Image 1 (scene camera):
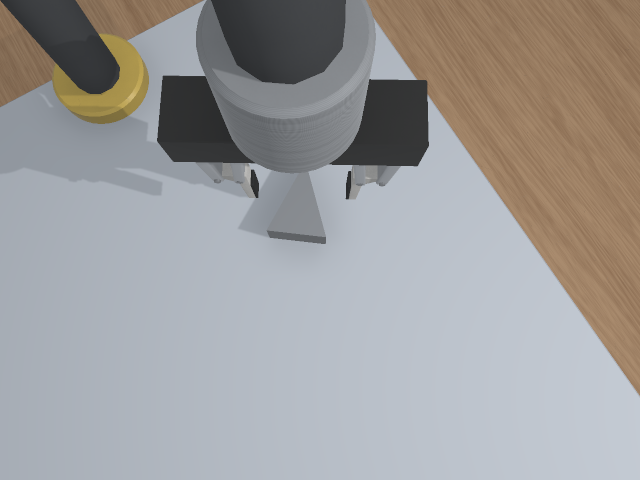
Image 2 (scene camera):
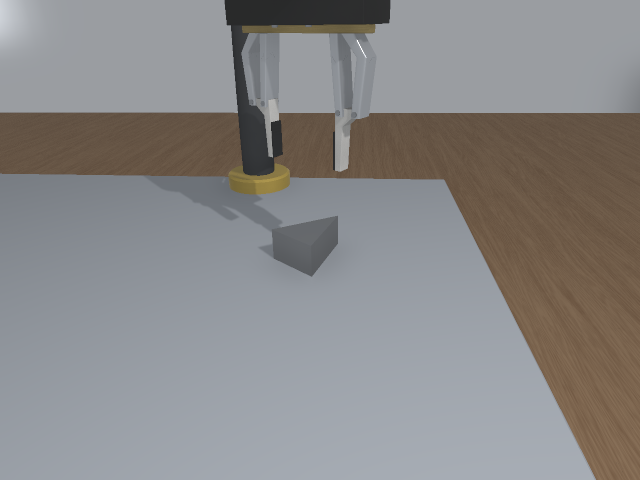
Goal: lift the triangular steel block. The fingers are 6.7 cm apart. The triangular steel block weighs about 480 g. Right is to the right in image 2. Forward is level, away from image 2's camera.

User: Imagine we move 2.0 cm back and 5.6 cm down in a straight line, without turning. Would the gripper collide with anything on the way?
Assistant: No.
